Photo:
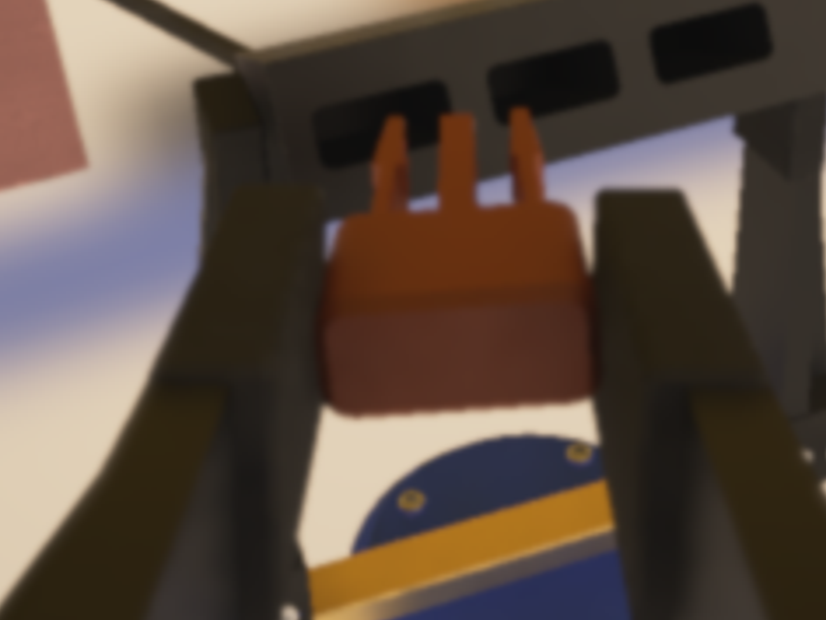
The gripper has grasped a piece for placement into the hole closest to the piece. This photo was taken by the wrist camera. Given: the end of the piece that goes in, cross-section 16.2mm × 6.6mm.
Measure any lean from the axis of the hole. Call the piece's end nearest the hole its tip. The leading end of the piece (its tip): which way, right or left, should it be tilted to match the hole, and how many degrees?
Left, 15.8°

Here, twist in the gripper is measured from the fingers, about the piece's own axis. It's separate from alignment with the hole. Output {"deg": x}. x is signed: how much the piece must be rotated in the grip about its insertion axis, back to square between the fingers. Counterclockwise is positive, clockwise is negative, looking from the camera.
{"deg": -4.9}

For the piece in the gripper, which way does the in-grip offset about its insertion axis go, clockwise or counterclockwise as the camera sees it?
counterclockwise

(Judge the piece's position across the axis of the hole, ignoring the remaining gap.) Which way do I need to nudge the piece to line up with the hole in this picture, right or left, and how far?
Left, 2.3 mm

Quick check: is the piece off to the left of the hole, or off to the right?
It's off to the right.

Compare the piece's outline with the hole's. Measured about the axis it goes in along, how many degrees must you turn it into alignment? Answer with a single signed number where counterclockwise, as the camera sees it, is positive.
+5.9 degrees

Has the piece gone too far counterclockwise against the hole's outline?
No

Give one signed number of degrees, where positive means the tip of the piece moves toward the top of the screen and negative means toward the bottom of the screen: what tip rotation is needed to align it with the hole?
-13.5

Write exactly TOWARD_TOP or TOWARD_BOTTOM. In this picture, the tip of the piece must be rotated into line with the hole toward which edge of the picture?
TOWARD_BOTTOM
